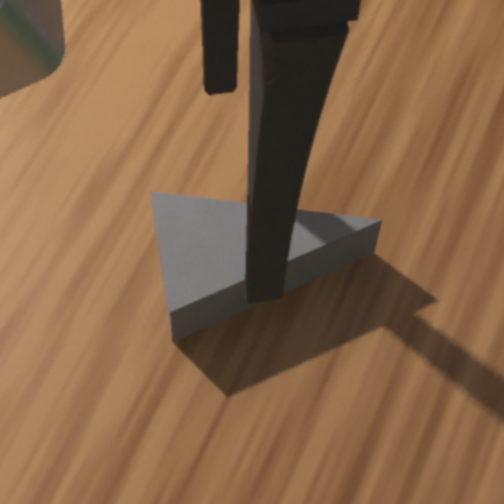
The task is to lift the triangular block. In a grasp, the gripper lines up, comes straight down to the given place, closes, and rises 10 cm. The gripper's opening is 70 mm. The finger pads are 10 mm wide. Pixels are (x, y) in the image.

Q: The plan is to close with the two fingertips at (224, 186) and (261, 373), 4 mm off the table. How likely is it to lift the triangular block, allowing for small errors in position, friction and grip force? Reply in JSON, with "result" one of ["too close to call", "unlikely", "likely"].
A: {"result": "likely"}
